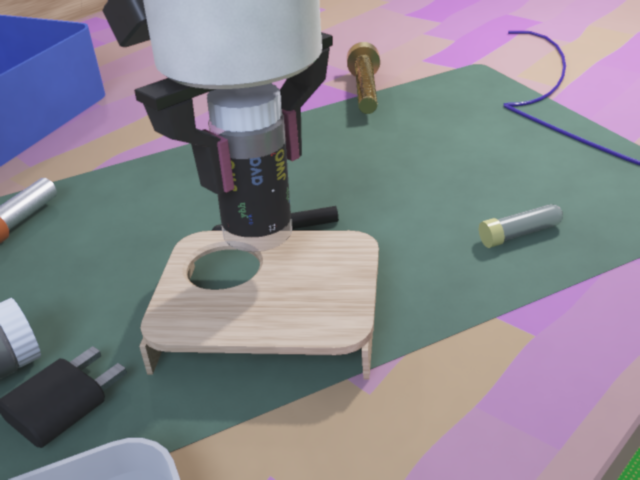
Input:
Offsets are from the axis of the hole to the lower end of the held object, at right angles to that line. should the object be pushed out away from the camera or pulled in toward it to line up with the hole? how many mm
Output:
pushed out away from the camera, 10.7 mm

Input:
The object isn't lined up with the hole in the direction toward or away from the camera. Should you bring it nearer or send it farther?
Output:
Farther

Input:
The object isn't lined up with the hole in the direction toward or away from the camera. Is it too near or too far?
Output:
Too near

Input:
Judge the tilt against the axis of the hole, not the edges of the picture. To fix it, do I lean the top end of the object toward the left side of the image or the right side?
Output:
Left side

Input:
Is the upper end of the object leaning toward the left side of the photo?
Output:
No

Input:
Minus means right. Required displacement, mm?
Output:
21.9 mm

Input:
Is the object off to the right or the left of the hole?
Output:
It's off to the right.
